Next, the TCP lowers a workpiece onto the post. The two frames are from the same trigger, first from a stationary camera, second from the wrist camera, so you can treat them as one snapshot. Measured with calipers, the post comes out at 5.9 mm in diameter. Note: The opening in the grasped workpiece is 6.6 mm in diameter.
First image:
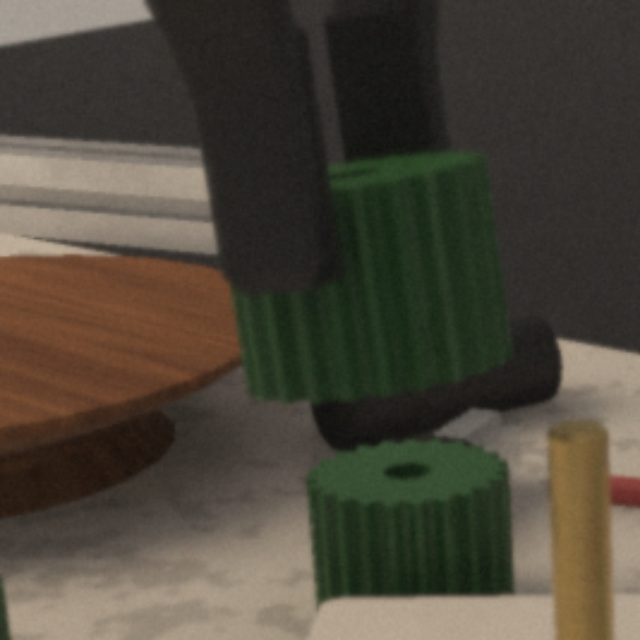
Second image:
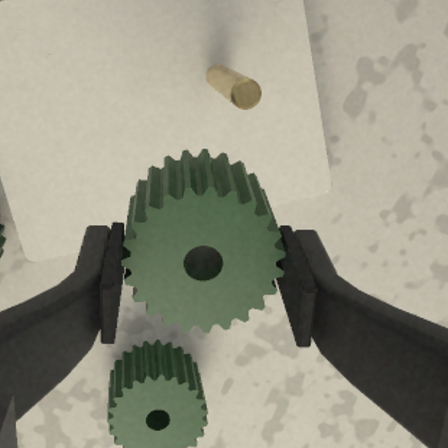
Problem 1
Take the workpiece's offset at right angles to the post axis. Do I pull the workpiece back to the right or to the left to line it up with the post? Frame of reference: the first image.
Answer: right
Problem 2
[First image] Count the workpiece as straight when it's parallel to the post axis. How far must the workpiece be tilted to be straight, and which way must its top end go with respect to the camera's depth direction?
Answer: 5 degrees, top end toward the camera
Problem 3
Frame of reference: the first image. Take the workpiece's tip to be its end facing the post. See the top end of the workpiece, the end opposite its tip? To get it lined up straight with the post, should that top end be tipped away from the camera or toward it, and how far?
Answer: Toward the camera, 5 degrees.
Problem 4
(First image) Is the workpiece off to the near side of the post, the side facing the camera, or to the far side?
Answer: far
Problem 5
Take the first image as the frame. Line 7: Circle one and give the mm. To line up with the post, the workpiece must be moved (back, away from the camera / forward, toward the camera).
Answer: Forward, toward the camera, 15.9 mm
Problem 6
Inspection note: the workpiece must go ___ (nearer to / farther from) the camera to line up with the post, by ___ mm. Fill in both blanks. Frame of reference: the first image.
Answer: Nearer to, 15.9 mm
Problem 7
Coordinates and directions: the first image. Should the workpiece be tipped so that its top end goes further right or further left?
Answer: right
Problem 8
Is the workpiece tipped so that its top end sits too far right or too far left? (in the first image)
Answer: left
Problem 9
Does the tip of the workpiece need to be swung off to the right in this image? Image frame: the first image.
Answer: No.
